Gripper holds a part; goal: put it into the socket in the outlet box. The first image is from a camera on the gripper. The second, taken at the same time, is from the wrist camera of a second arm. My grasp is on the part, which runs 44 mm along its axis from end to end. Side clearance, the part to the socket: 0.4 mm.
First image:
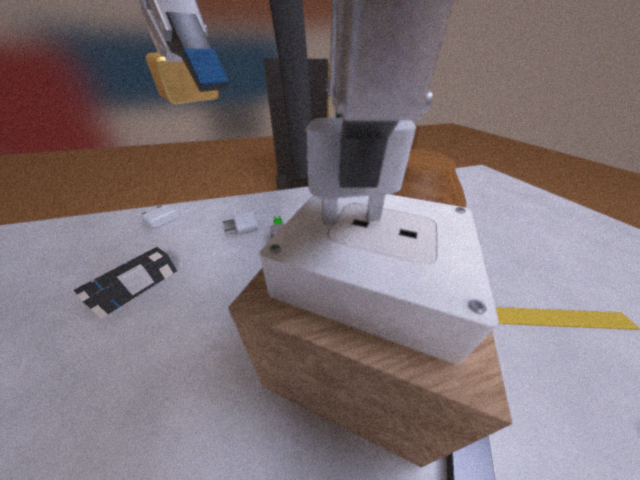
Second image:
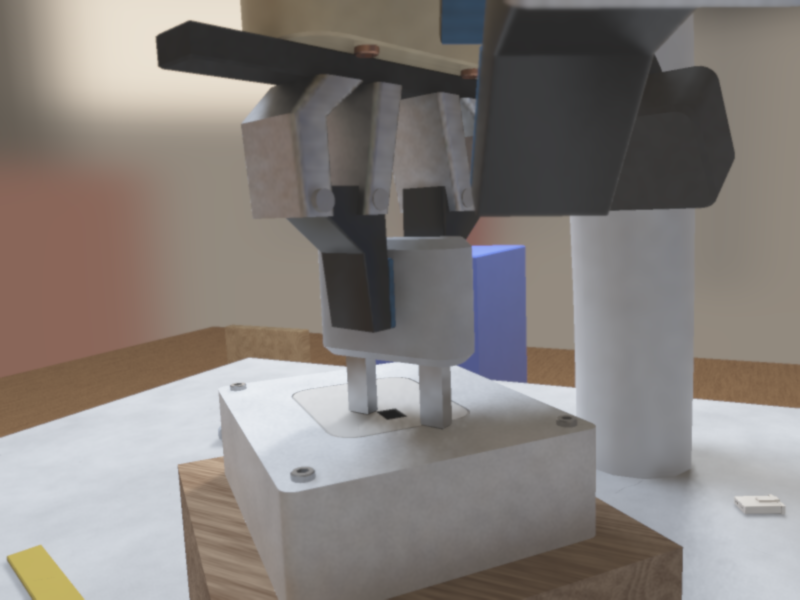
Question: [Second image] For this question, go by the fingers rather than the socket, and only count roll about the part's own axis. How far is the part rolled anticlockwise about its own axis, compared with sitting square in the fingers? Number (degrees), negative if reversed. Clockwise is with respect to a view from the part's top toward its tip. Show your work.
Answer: Across its tip, its midline runs from (353, 410) to (447, 427)
Square in the fingers, that would run from (358, 408) to (443, 430)
So it's rolled about 8° anticlockwise
Answer: +8
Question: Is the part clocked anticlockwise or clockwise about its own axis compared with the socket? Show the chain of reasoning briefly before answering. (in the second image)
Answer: Across its tip, its midline runs from (353, 410) to (447, 427)
Matched to the socket, that would run from (377, 403) to (423, 436)
So it's rolled about 31° anticlockwise
Answer: anticlockwise
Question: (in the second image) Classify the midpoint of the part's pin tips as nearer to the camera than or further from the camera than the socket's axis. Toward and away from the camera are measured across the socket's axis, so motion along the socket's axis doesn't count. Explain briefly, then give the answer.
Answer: The second image: tip at (398, 418), socket at (375, 402)
The first image: tip at (351, 220), socket at (383, 228)
Let g be the gap along the axis, d the offset away from the second image's camera, and s the offset to the right in the second image
s ≈ 5.7 mm
In the second image it looks -4.1 mm out along the axis: 0.96 g + 0.29 d = -4.1
In the first image it looks -15.6 mm across the axis (right is positive): 0.91 d - 0.41 s = -15.6
Solving: g = 0.1 mm, d = -14.6 mm
Answer: nearer
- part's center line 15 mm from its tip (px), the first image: (354, 192)
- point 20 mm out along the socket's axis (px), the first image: (392, 188)
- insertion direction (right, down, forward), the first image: [0.00, 0.78, 0.62]
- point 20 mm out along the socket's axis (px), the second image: (372, 329)
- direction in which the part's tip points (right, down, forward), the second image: [0.04, 0.99, 0.13]
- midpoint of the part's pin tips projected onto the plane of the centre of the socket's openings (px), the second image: (398, 419)
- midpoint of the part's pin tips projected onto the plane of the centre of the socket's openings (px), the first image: (351, 221)
